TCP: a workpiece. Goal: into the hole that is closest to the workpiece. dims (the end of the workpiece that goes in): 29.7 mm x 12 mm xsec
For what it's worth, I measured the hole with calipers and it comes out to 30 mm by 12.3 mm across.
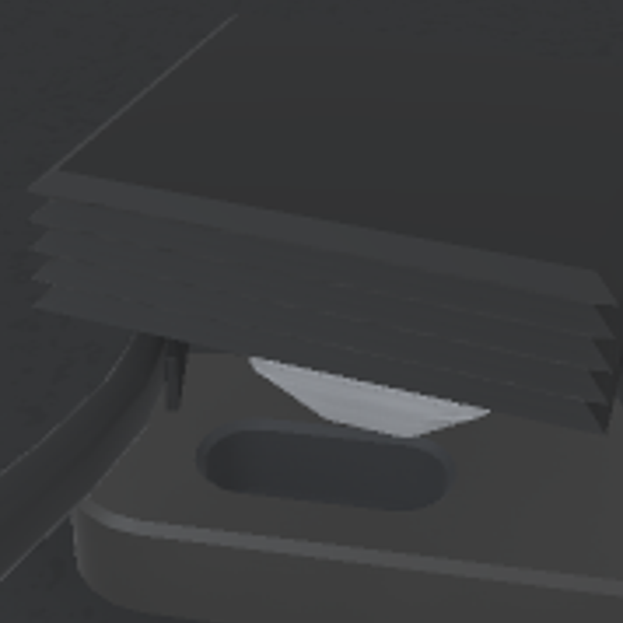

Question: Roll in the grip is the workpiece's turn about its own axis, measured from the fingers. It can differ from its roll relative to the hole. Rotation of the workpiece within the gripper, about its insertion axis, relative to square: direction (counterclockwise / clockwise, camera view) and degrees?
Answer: clockwise, 20°
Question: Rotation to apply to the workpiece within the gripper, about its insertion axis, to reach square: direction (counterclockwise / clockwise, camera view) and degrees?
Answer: counterclockwise, 20°
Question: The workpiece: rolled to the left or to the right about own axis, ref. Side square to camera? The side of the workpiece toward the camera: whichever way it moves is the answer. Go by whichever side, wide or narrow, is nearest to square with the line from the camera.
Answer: left
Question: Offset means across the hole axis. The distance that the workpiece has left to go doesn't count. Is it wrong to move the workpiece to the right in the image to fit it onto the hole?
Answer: Yes
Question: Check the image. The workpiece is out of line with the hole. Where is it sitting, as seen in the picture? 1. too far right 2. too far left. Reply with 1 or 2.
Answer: 1
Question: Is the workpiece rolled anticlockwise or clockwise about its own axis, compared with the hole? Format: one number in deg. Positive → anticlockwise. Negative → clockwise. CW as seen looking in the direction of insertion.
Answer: -8
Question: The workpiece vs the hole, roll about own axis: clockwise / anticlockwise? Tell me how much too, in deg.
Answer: clockwise, 8°
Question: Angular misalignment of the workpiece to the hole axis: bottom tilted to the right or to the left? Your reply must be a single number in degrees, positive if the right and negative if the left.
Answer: -2
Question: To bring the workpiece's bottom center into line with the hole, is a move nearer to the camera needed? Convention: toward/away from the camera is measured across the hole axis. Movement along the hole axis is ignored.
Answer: no
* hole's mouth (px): (324, 462)
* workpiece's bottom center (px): (371, 414)
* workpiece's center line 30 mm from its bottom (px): (379, 182)
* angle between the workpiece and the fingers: 86°
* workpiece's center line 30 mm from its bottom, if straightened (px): (368, 181)
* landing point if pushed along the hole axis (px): (372, 484)
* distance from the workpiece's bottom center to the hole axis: 7.0 mm
